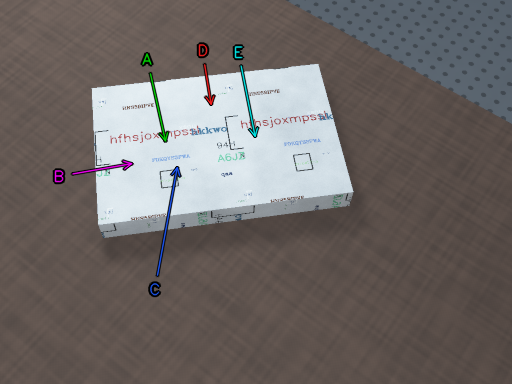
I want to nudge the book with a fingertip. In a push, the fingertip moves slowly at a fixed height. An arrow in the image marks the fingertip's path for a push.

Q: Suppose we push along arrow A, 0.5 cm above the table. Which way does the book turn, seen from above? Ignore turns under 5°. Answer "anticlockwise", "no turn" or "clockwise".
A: anticlockwise
